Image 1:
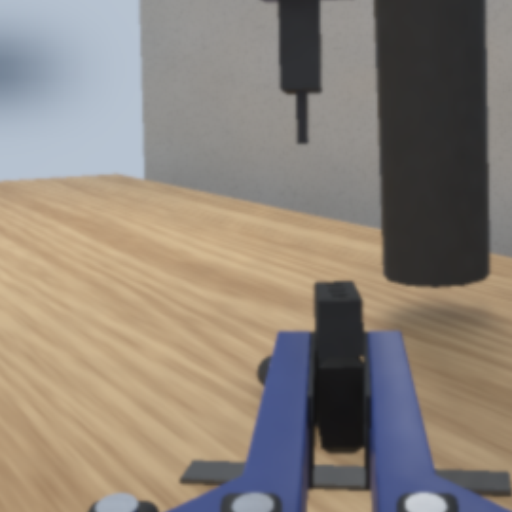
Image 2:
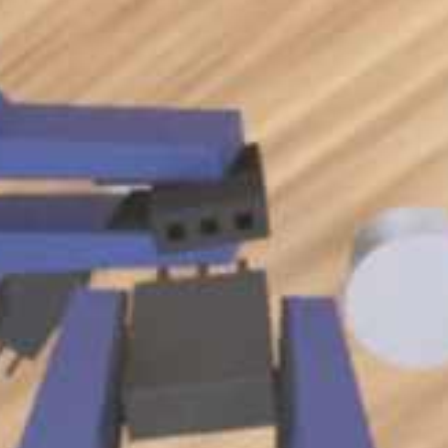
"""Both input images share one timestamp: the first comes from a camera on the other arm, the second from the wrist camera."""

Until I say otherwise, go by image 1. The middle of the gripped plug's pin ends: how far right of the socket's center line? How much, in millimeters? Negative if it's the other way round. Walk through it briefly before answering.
Tip at [302, 143], socket at [337, 289]
Gap along the axis ≈ 23.1 mm
Pushed straight in, it lands at [305, 289]
Its miss has a component of 31.4 px left
Scale that way ≈ 6.36 px/mm
Offset = 31.4 / 6.36 = 4.9 mm
So: -4.9

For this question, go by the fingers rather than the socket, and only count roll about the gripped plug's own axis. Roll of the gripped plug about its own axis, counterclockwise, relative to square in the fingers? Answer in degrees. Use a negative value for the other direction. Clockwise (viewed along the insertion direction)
+9

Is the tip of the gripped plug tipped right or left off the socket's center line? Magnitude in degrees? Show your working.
Tip at [302, 143]
20 mm back along its center line: [300, 14]
If it were straight, that would be at [300, 14]
The difference has a component of 0.0 px right
At about 6.46 px/mm, that's 0.0 / 6.46 = 0.0 mm
Its tail end leans asin(0.0 / 20) = 0° that way
So: 0°

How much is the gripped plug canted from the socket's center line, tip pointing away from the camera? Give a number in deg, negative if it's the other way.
0

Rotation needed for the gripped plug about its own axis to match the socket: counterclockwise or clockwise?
counterclockwise
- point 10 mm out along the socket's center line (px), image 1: [336, 225]
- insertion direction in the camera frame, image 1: [0.02, 1.00, 0.05]
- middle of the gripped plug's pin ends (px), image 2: [202, 268]
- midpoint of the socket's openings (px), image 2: [209, 227]
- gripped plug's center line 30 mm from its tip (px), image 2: [200, 391]
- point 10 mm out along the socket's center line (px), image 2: [209, 257]
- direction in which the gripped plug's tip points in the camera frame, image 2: [-0.01, -0.31, 0.95]
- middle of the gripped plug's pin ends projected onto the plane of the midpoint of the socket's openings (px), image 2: [204, 196]
